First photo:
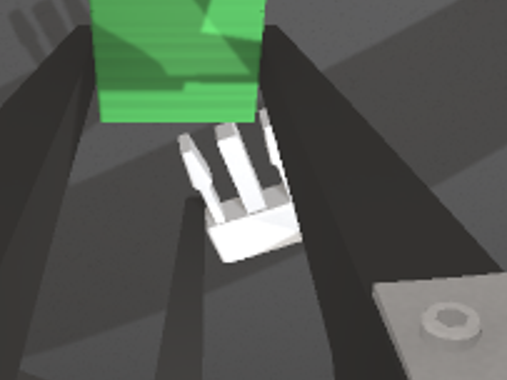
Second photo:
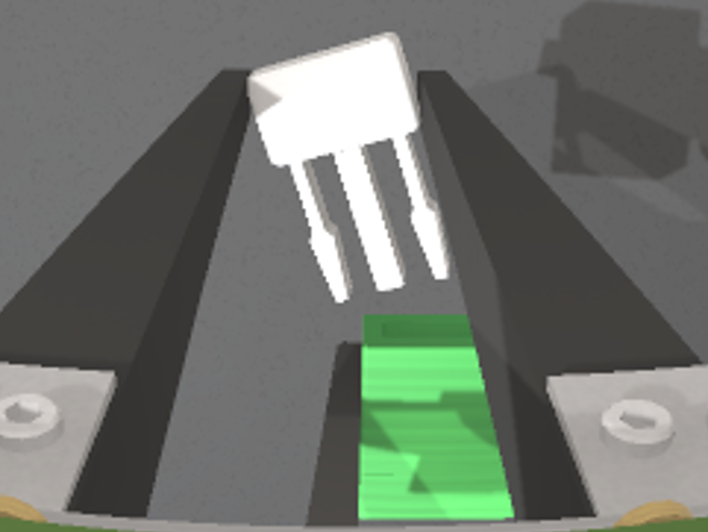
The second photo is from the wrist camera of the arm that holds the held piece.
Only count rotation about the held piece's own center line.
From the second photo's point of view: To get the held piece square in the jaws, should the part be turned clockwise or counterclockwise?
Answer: Counterclockwise
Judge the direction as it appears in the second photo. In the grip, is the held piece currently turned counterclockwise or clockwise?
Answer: Clockwise
